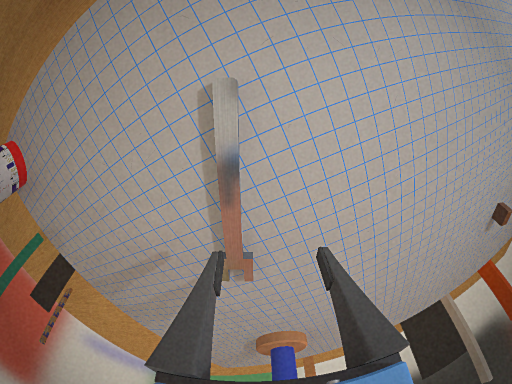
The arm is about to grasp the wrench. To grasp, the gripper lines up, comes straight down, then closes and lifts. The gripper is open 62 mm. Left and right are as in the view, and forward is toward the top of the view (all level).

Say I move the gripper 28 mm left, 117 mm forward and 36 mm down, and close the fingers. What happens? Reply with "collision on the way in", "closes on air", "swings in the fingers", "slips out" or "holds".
closes on air
